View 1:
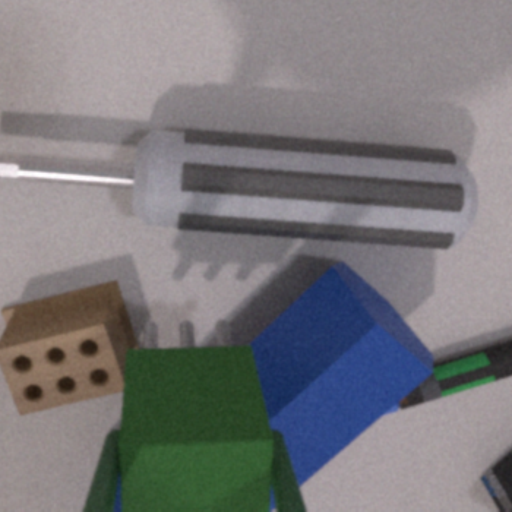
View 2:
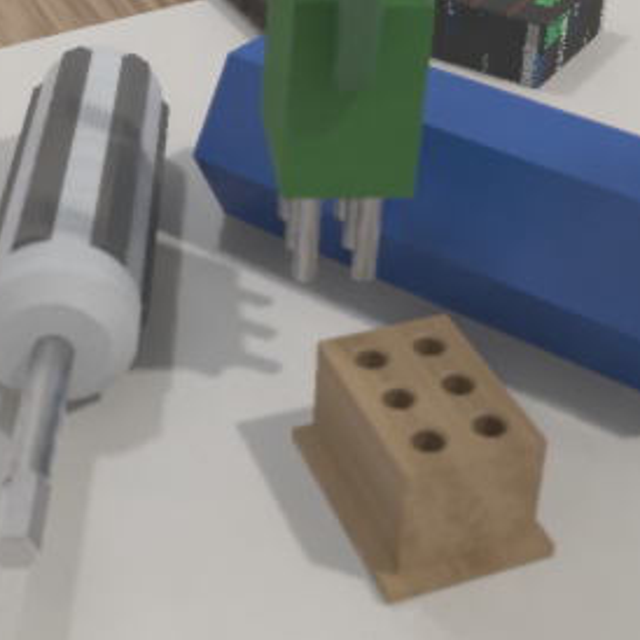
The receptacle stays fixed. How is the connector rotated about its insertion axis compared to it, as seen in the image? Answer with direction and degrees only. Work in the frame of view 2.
clockwise 15 degrees
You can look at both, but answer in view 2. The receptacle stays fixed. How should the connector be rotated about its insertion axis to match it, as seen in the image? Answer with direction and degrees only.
counterclockwise 15 degrees
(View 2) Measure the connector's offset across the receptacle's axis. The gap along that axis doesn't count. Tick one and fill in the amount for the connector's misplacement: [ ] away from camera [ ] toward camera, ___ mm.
Away from camera, 26 mm
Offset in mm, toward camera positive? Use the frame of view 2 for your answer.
-26 mm
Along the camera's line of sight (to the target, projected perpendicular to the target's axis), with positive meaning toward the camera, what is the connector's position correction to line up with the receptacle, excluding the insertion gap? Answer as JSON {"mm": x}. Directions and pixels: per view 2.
{"mm": 26}
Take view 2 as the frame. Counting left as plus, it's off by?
15 mm
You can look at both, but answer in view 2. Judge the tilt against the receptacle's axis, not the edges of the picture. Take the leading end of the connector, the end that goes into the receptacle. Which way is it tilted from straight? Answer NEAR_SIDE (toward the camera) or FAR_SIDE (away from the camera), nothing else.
NEAR_SIDE
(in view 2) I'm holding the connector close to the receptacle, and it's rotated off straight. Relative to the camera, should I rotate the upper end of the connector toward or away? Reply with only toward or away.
toward
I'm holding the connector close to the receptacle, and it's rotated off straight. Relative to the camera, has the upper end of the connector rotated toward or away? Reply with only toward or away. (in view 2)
away
